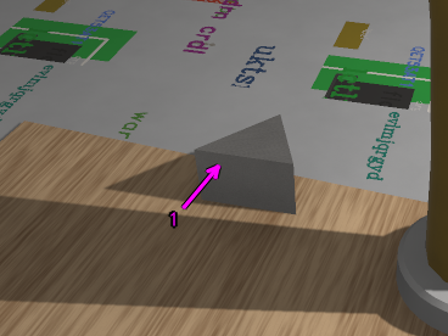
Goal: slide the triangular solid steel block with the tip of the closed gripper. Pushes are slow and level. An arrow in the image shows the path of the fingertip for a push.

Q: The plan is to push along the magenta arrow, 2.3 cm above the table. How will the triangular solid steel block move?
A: It slides, and turns clockwise by about 30° (seen from above).
